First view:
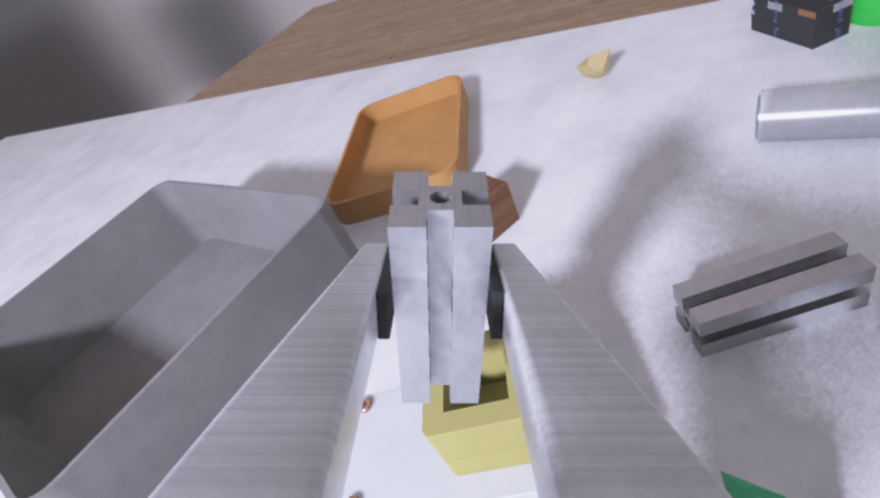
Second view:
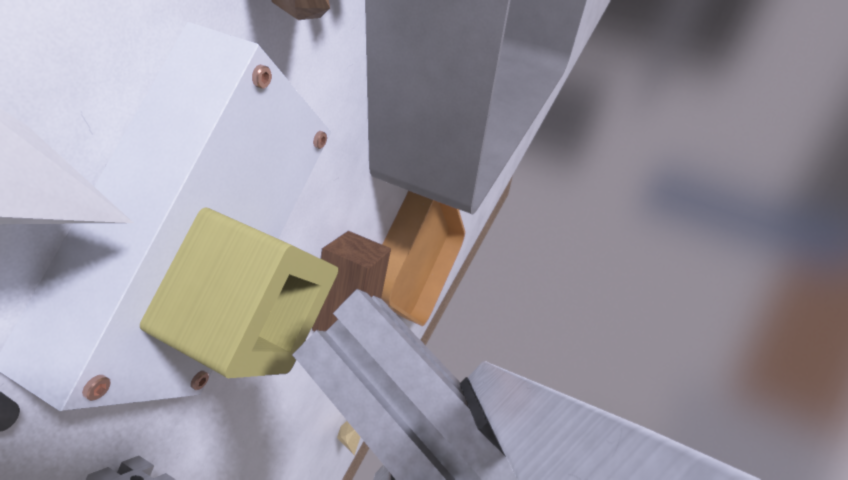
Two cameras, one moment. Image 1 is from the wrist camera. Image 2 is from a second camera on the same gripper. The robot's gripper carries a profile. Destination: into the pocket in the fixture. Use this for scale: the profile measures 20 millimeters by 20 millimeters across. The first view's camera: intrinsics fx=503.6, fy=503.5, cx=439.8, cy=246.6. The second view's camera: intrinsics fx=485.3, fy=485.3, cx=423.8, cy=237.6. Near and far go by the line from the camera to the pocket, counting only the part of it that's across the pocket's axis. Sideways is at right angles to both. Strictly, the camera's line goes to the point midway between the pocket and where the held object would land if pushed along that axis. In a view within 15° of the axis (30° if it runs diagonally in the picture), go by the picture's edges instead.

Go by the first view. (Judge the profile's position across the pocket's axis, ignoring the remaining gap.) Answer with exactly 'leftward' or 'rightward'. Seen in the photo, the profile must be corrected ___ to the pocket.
rightward

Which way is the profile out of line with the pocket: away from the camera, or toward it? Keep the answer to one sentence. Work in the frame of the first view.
It is out of line toward the camera.

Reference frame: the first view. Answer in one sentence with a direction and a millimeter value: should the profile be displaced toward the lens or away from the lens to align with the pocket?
It should be displaced 6 mm away from the lens.

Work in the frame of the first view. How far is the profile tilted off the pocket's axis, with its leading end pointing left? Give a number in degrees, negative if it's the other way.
+19
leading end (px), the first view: [440, 371]
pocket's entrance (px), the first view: [473, 376]
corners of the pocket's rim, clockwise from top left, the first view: [442, 357], [502, 342], [508, 398], [443, 412]
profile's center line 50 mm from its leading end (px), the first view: [440, 229]
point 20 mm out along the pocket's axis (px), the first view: [451, 337]
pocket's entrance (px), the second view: [289, 315]
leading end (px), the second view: [340, 324]
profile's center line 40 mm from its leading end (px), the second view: [459, 458]
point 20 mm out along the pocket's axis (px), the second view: [354, 347]
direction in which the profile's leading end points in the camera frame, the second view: [-0.69, -0.66, 0.29]
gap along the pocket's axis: 1.7 cm
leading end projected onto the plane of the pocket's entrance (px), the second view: [281, 296]
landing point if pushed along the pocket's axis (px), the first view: [461, 404]
